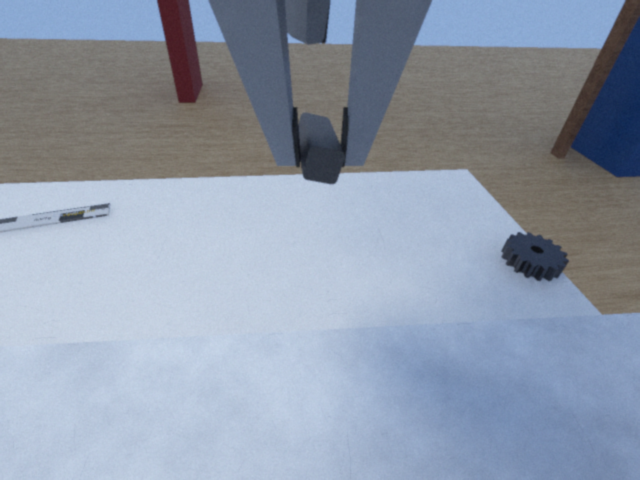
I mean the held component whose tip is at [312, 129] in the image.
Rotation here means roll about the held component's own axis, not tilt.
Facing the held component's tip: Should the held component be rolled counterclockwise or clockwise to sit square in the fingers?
clockwise
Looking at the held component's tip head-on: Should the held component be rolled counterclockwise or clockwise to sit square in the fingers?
clockwise
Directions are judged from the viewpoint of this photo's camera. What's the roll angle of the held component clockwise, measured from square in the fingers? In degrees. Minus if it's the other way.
15
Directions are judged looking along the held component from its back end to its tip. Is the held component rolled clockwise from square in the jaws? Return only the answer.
yes
